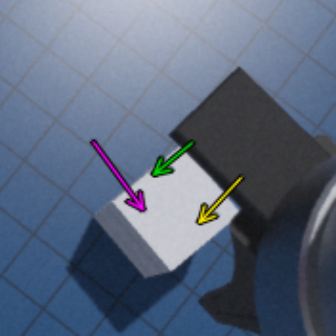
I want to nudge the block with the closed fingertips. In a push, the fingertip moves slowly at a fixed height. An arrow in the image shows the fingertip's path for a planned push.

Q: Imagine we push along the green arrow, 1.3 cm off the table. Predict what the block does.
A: It slides, and turns counterclockwise by about 15° (seen from above).
